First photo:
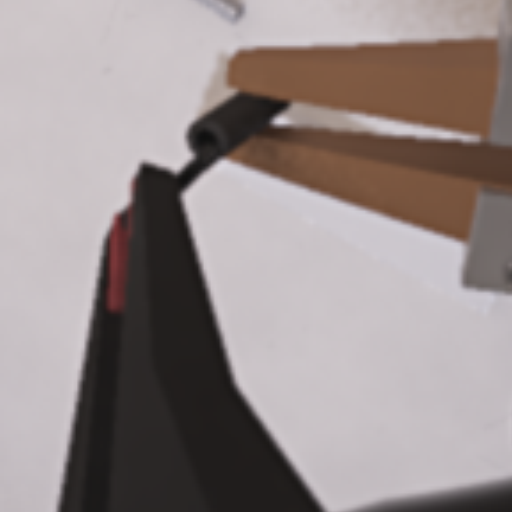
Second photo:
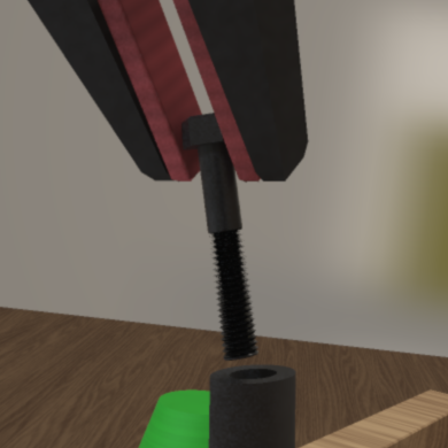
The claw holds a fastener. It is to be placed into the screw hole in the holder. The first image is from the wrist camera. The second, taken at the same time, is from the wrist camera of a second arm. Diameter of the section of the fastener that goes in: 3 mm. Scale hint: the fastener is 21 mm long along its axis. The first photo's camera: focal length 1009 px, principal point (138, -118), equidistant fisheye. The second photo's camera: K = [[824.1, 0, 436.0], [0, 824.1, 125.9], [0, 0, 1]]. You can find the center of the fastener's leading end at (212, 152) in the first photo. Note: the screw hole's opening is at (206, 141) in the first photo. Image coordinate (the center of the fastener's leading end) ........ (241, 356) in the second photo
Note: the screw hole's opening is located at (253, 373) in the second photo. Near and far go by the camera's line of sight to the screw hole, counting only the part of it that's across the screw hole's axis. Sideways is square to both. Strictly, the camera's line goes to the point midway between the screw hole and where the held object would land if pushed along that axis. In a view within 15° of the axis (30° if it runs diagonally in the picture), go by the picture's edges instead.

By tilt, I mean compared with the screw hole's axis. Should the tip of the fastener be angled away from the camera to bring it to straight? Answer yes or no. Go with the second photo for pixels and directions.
yes
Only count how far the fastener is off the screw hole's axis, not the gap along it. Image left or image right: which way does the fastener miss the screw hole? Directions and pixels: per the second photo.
Image left
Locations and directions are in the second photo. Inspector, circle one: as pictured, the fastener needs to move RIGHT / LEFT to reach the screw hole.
Right
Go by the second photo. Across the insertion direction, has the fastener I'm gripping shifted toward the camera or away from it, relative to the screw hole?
It has shifted toward the camera.
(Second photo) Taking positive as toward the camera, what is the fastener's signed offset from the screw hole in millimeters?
+1.8 mm
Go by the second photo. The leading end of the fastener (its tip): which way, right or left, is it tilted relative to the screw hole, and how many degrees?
Right, 8.0°
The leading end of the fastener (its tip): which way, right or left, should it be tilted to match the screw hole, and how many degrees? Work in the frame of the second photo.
Left, 8.0°
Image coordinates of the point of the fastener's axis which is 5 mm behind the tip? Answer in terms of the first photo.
(194, 169)
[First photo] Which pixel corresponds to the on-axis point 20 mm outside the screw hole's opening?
(134, 191)
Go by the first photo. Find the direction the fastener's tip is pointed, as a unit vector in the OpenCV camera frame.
[0.55, -0.27, 0.79]
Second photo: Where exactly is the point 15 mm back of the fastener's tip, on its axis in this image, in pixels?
(219, 180)
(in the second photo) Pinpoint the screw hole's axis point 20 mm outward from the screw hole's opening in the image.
(256, 142)
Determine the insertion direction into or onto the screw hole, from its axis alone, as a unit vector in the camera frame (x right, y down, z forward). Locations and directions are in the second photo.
[0.00, 1.00, -0.07]
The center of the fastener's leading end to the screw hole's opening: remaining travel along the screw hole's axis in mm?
1.9 mm
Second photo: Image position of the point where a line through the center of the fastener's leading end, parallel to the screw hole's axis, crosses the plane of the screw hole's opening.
(241, 379)
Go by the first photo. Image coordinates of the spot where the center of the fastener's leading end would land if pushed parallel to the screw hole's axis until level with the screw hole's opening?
(218, 148)
